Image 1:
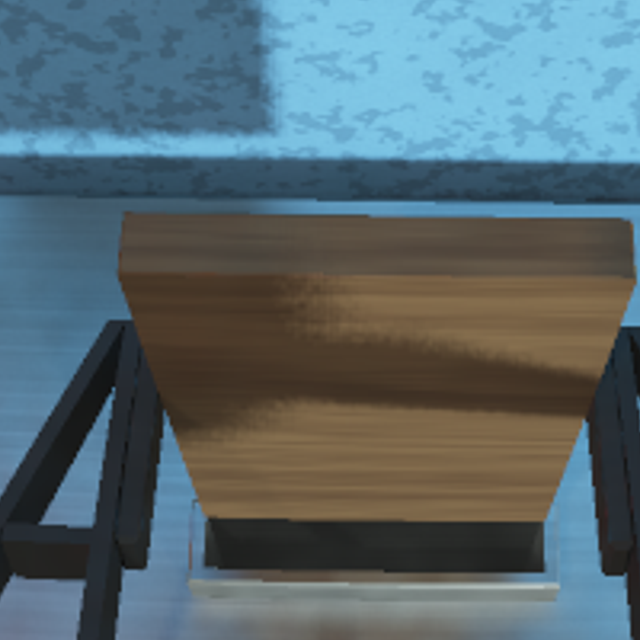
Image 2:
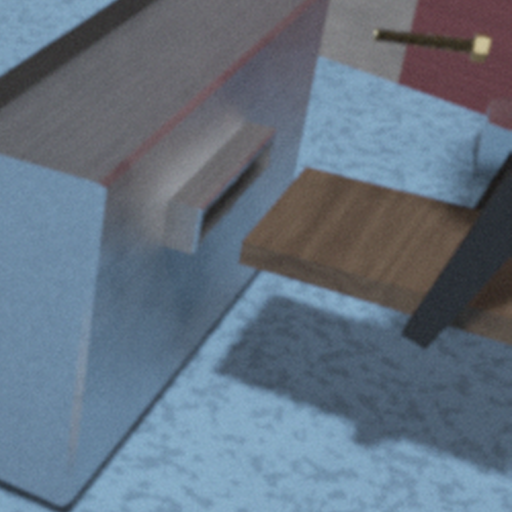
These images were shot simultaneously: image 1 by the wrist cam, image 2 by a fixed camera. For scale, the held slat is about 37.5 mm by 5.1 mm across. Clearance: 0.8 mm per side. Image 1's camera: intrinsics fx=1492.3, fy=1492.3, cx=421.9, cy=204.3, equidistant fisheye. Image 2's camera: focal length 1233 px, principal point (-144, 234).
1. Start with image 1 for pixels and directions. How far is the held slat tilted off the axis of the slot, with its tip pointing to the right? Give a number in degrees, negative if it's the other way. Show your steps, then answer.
Tip at (375, 498)
50 mm back along its center line: (376, 314)
If it were straight, that would be at (377, 307)
The difference has a component of 0.4 px to the left
At about 12.57 px/mm, that's 0.4 / 12.57 = 0.0 mm
Its back end leans asin(0.0 / 50) = 0° that way
=> 0
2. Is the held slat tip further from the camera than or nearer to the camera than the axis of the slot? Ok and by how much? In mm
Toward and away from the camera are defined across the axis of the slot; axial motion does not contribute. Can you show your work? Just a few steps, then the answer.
Image 1: tip at (375, 498), slot at (374, 544)
Image 2: tip at (273, 212), slot at (237, 188)
Let g be the gap along the axis, d the offset away from image 1's camera, and s the offset to the right in image 1
s ≈ 0.0 mm
In image 1 it looks 5.0 mm out along the axis: 0.28 g + 0.96 d = 5.0
In image 2 it looks 8.0 mm out along the axis: 0.97 g + 0.12 d - 0.22 s = 8.0
Solving: g = 7.9 mm, d = 2.9 mm
=> Further, 2.9 mm
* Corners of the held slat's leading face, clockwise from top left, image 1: (206, 473), (543, 477), (545, 521), (204, 517)
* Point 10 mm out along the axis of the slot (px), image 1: (374, 518)
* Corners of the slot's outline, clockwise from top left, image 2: (273, 139), (268, 166), (198, 243), (203, 213)
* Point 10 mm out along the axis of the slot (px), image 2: (286, 202)
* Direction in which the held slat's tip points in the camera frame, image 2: [-0.82, -0.28, 0.50]
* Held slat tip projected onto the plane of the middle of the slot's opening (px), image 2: (235, 201)
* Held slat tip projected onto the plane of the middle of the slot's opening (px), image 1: (374, 519)
